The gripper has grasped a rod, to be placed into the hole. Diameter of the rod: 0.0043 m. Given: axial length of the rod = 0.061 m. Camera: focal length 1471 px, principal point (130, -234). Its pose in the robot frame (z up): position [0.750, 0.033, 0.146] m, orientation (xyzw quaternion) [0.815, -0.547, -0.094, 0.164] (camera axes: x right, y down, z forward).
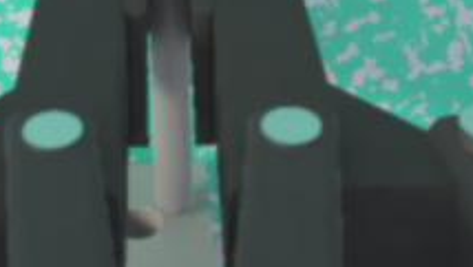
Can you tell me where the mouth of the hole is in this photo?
(138, 222)

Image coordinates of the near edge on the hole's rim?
(138, 238)

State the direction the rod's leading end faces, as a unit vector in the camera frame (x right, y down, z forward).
[0.03, 0.96, 0.29]

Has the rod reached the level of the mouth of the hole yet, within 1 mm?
Yes

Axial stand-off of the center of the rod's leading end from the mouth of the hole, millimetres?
0 mm

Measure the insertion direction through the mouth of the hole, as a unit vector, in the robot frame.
[-0.90, -0.44, 0.00]

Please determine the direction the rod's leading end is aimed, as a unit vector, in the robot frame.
[-0.91, -0.41, 0.08]

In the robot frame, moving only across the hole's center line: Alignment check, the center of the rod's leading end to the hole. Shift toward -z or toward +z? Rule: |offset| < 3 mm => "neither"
neither

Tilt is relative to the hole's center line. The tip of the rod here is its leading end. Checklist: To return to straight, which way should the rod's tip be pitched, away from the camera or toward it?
The tip should be pitched 5° away from the camera.

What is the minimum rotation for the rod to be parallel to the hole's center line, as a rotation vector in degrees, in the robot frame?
[2, -4, 1]
